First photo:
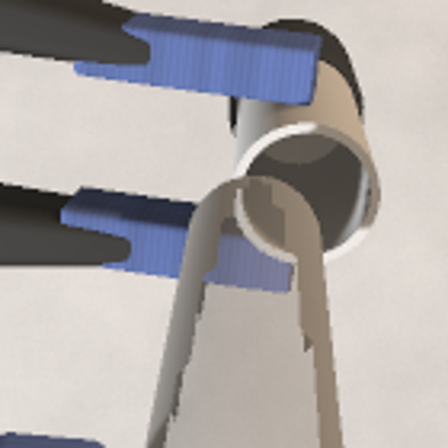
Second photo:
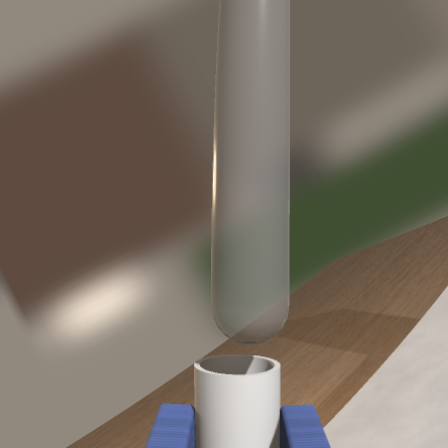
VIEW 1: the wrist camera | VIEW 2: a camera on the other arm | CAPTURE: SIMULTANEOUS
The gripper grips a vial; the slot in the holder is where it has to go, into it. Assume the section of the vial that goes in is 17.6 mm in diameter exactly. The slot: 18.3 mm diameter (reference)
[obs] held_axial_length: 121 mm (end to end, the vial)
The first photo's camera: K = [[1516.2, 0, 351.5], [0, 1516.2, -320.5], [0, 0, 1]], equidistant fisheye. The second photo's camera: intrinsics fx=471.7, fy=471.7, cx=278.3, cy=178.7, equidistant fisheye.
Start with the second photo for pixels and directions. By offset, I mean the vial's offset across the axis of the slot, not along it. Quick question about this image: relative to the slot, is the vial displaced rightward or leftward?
It's displaced rightward.

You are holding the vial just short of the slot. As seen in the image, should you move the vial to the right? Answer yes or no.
No

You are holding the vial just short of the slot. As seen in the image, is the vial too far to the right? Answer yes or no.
Yes

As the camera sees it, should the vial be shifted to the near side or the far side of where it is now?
the far side

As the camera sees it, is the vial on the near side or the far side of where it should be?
the near side
